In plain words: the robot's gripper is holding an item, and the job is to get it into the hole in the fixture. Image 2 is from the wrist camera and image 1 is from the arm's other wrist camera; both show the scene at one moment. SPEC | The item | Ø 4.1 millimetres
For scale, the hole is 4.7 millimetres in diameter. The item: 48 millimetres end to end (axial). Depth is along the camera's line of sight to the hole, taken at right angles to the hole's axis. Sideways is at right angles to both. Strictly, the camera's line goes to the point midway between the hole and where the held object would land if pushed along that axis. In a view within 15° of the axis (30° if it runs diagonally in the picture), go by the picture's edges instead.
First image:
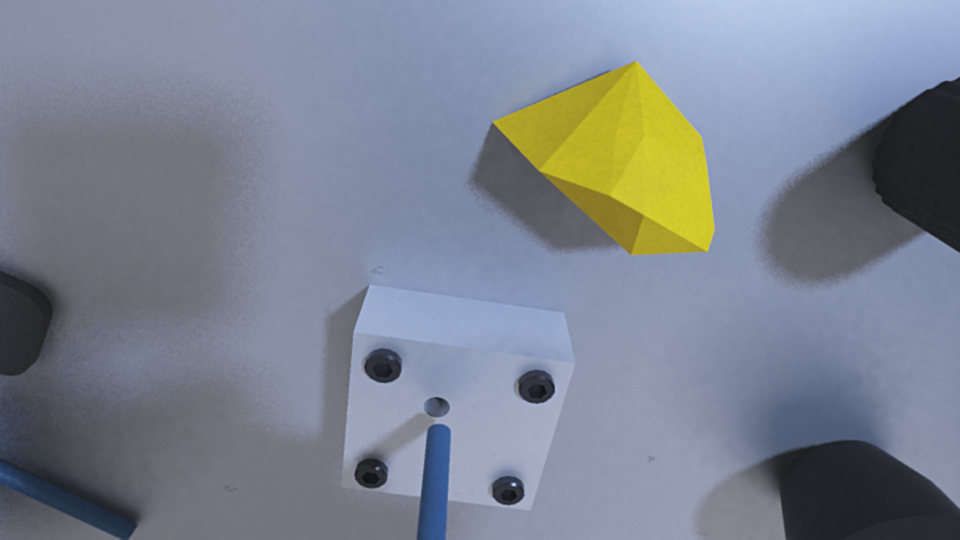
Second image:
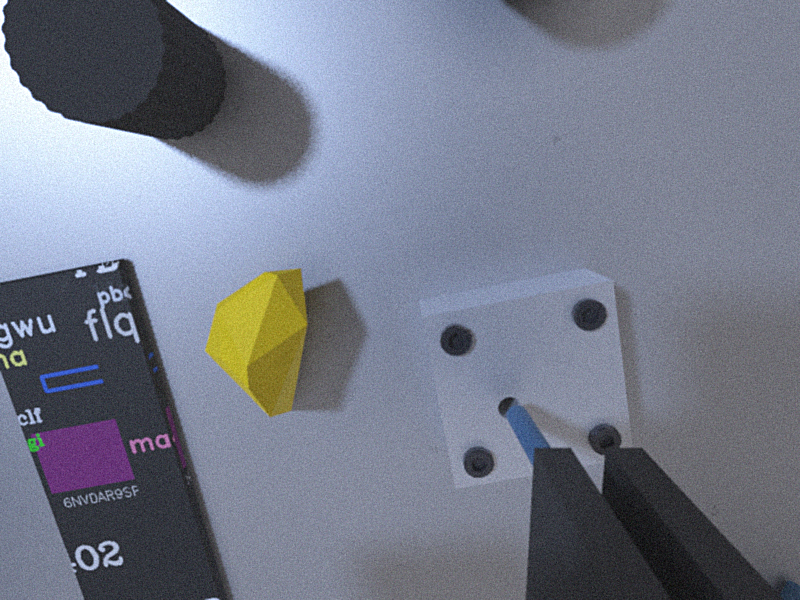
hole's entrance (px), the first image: x=436, y=407
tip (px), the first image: x=439, y=432
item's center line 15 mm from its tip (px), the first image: x=433, y=509
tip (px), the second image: x=517, y=415
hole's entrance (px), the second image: x=509, y=408
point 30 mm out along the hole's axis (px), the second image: x=552, y=494
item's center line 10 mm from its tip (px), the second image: x=531, y=439
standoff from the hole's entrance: 5.6 mm
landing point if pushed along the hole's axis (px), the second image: x=511, y=403
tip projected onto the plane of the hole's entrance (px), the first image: x=441, y=409
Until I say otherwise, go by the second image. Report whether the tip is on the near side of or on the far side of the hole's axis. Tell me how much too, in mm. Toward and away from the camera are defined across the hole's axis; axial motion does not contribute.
near side, 0.7 mm
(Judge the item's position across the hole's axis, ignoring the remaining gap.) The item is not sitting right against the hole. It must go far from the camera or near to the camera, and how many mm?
Far from the camera, by 0.7 mm.
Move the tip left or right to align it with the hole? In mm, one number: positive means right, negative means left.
-0.6
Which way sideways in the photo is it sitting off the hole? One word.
right
